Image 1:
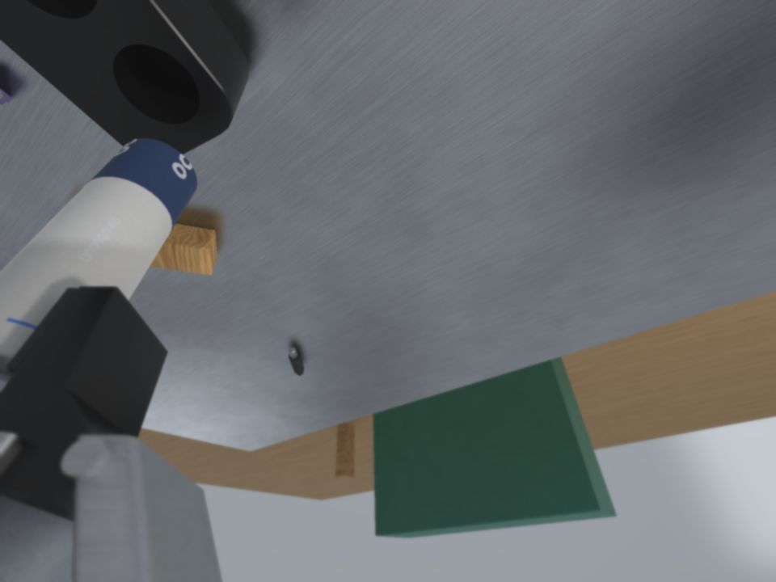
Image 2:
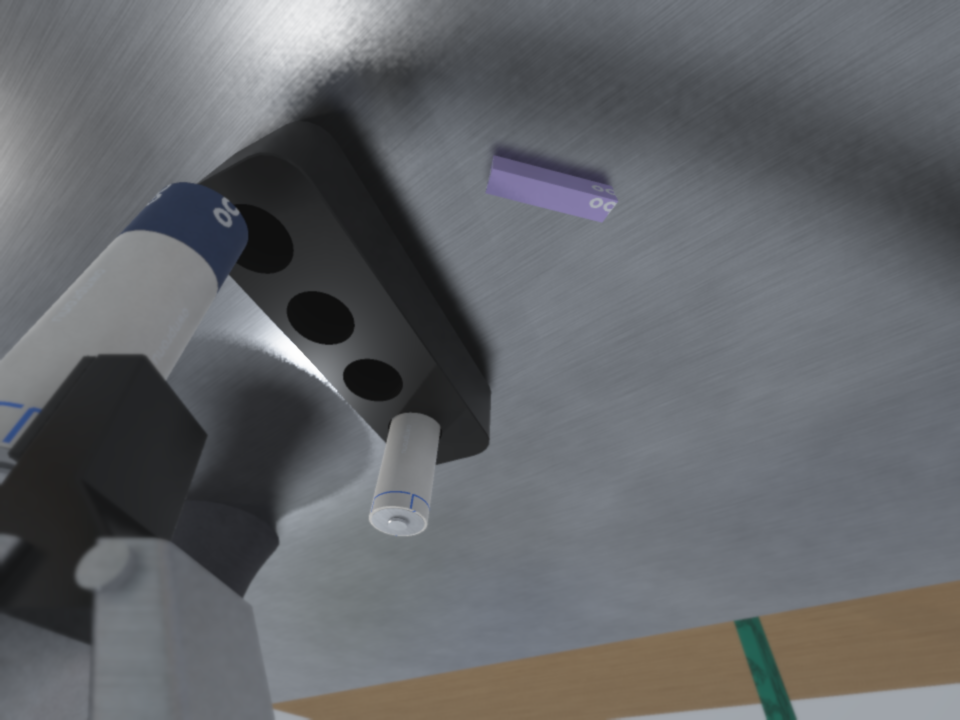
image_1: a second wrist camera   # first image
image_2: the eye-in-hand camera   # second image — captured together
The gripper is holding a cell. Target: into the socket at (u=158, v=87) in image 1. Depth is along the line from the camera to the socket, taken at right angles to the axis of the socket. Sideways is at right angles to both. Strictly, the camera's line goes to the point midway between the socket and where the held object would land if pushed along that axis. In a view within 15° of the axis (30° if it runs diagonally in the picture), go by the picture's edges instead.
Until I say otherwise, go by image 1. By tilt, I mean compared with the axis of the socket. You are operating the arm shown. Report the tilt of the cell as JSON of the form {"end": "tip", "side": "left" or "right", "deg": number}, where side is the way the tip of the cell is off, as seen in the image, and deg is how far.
{"end": "tip", "side": "right", "deg": 6}
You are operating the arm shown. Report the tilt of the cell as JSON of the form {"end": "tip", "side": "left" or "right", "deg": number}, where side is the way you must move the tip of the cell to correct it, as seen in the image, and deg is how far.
{"end": "tip", "side": "left", "deg": 6}
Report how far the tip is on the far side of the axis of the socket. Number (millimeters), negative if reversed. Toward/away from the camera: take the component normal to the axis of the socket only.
11
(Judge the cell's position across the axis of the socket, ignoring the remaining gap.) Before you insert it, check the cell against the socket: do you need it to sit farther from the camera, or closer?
Closer
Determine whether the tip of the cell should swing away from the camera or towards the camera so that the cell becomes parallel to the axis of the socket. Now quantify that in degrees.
towards, 2°
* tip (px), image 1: (160, 171)
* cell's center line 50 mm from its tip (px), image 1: (64, 294)
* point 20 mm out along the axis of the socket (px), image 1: (133, 122)
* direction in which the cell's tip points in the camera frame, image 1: [0.00, -0.74, 0.67]
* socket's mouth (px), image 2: (254, 240)
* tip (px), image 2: (203, 221)
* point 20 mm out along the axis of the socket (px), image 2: (225, 276)
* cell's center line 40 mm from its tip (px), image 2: (119, 334)
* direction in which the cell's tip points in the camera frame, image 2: [0.00, -0.74, 0.67]
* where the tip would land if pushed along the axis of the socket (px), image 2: (237, 190)
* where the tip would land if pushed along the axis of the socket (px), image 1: (179, 135)
